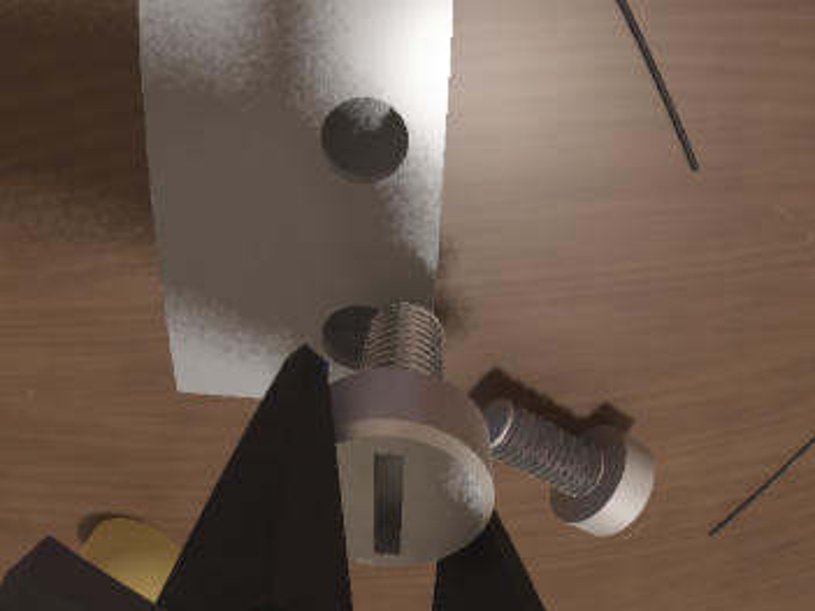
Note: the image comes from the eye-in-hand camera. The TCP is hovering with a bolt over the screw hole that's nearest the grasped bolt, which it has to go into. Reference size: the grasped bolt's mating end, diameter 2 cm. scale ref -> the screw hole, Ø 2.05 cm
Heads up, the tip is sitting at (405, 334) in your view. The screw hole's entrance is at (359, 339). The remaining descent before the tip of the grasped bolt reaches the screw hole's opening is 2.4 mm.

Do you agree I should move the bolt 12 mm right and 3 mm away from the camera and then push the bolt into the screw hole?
No. That move goes the wrong way. Tilt the bolt's rear end 4 degrees right, pivoting on its tip. Shift the bolt 12 mm left and 3 mm away from the camera. Then slide it straight in.
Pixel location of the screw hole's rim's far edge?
(359, 370)
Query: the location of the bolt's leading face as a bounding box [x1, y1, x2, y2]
[371, 303, 440, 364]
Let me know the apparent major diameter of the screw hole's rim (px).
78 px
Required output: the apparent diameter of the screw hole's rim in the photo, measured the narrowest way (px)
65 px
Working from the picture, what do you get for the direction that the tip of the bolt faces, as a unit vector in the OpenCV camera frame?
[0.07, -0.38, 0.92]
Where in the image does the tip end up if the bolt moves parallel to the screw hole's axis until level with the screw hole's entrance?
(405, 329)
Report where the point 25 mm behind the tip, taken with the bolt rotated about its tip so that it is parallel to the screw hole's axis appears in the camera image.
(406, 393)
